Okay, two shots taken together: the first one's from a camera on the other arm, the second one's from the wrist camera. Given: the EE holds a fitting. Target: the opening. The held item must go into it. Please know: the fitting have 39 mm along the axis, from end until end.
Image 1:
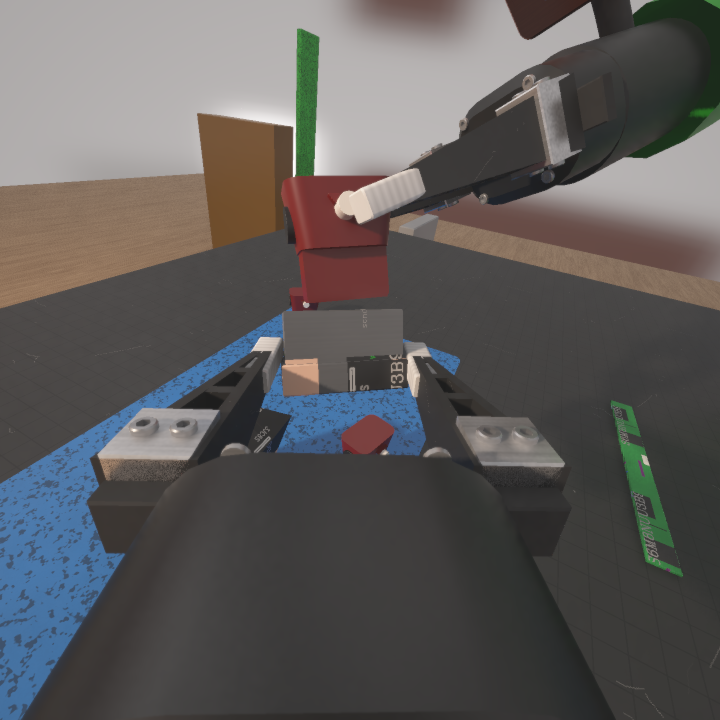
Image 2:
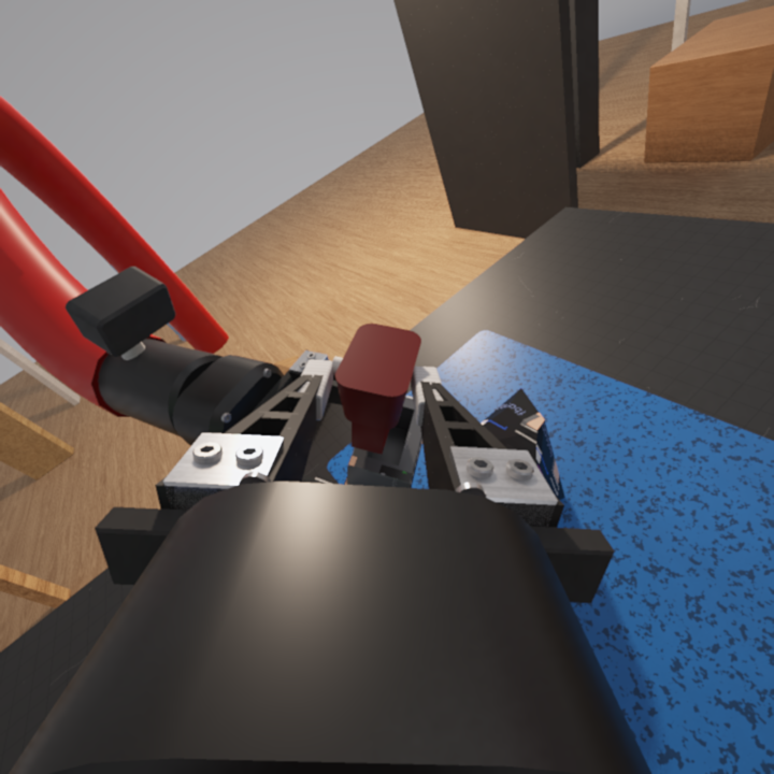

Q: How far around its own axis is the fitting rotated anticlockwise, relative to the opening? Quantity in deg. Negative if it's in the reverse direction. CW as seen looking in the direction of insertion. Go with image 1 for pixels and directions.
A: +1

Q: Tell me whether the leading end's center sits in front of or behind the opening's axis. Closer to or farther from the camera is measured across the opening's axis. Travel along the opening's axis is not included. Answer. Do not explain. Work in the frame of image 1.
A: In front

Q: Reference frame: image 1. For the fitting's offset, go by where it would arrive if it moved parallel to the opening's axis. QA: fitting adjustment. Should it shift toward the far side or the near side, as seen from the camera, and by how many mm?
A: Far side, 7 mm

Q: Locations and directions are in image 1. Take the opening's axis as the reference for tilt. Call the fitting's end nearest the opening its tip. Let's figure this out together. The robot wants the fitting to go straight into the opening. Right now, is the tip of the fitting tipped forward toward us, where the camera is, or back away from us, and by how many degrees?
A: Back away from us, 4 degrees.

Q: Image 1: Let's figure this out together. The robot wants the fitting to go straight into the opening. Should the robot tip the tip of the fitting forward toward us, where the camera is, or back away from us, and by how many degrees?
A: Forward toward us, 4 degrees.

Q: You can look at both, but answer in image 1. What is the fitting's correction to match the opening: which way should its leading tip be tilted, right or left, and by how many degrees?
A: Left, 4 degrees

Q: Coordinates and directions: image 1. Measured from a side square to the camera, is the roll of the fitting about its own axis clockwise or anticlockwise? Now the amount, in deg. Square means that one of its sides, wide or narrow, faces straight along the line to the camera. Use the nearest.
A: Anticlockwise, 13 deg

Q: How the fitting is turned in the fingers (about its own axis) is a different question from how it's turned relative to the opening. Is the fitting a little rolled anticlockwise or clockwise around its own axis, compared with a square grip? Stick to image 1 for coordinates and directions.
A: Clockwise
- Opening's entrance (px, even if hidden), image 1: [338, 310]
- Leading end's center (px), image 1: [345, 299]
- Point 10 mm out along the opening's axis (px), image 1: [338, 284]
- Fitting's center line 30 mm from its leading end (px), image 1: [338, 214]
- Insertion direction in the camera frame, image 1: [0.02, 0.99, 0.13]
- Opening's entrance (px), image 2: [392, 431]
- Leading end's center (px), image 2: [375, 424]
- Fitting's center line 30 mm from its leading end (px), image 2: [379, 374]
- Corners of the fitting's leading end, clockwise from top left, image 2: [370, 399], [396, 404], [381, 454], [352, 447]
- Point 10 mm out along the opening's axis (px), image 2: [394, 418]
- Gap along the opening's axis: 4 mm
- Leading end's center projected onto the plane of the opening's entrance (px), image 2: [375, 429]
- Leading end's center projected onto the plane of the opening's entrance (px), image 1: [346, 310]
